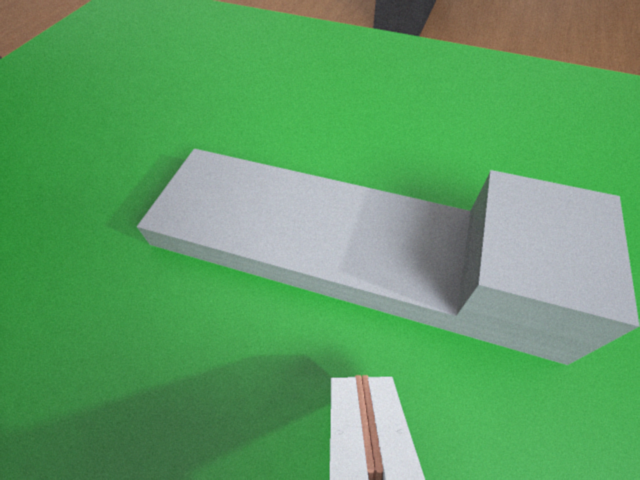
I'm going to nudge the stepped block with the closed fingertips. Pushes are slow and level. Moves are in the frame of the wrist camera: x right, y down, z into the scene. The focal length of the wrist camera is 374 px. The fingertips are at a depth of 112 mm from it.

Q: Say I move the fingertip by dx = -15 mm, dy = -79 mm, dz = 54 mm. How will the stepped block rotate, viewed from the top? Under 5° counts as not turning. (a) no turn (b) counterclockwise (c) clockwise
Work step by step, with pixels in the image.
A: The push goes from (361, 389) to (315, 163).
In the image, it goes mostly up.
The center of mass is at (401, 244).
The push's line passes left of the center of mass.
Pushing up, left of the center of mass, turns it clockwise.
Answer: c
